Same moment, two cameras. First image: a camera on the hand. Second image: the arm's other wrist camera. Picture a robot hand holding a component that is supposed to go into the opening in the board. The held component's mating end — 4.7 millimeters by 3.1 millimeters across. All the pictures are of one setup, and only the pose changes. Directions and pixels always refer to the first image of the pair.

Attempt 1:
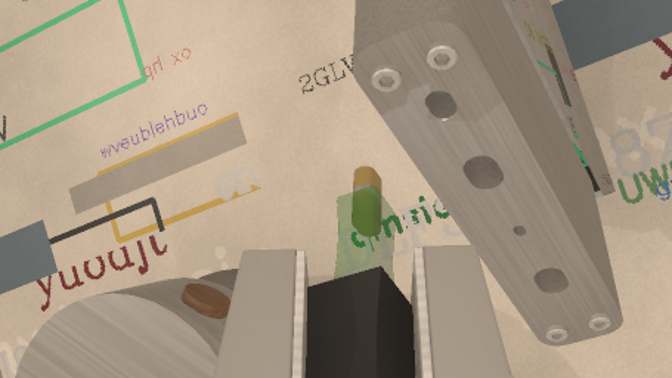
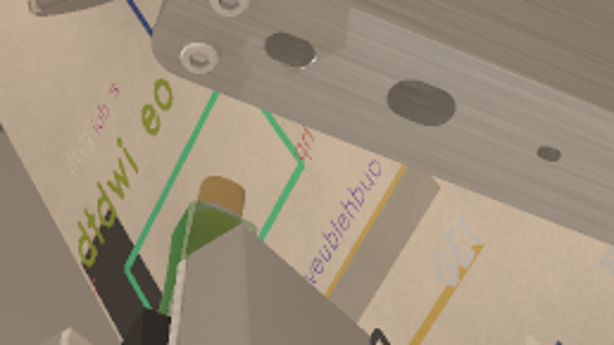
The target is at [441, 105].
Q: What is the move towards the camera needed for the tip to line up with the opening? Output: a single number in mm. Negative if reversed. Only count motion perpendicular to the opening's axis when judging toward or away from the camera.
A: +3.3

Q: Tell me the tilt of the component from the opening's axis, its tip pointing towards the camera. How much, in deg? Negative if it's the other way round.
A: 0

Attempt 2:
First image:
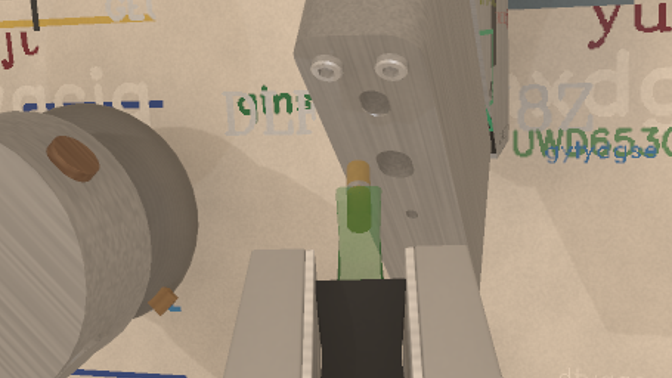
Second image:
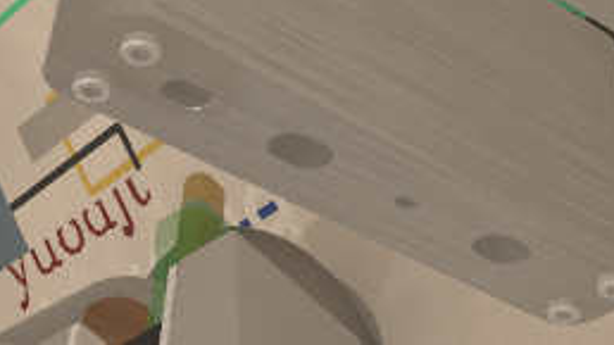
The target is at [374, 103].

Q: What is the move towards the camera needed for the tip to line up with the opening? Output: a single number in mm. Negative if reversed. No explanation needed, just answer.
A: +5.5

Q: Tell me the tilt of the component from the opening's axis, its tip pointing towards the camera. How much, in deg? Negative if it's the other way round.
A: -10

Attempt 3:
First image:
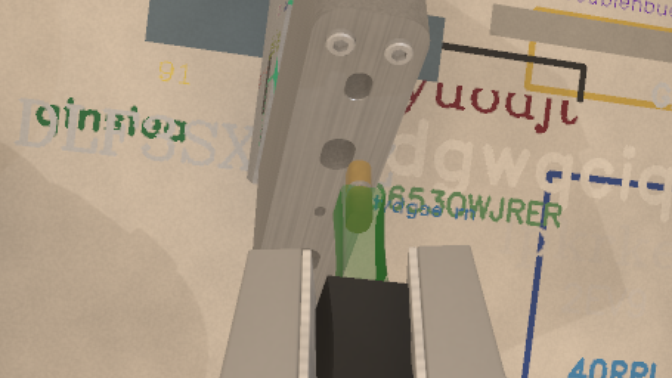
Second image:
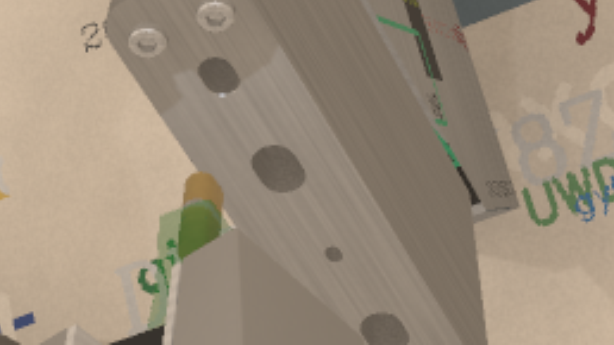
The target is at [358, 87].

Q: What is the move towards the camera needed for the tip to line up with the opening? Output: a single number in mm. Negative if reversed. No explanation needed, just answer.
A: -0.1

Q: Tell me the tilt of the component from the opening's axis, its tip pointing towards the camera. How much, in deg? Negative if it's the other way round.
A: 0
